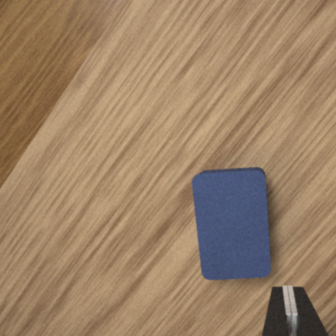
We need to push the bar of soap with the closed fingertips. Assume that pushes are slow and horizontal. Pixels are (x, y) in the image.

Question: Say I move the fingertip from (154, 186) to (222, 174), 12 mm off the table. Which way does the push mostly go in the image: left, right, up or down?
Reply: right

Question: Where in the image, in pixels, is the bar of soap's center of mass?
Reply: (233, 223)

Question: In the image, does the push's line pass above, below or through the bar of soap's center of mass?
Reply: Above it

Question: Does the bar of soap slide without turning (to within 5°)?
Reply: No
